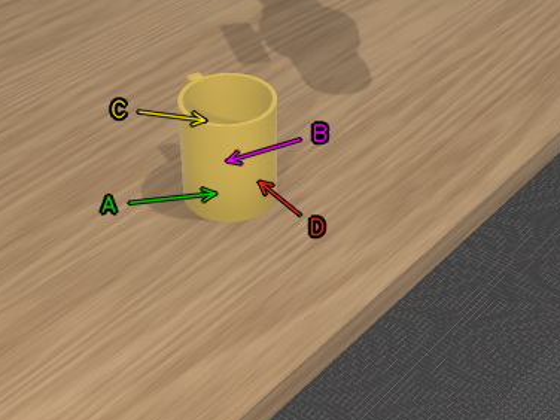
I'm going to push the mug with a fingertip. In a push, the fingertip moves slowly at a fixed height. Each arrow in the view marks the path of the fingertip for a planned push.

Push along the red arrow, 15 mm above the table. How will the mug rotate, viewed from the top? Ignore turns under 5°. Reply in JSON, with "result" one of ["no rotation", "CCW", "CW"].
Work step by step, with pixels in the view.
The push goes from [299, 214] to [259, 182].
In the view, it goes mostly left.
The center of mass is at [225, 149]. Projected to the push's height, it's at [226, 173].
The push's line passes above the center of mass.
Pushing left, above the center of mass, turns it counterclockwise.
Answer: {"result": "CCW"}
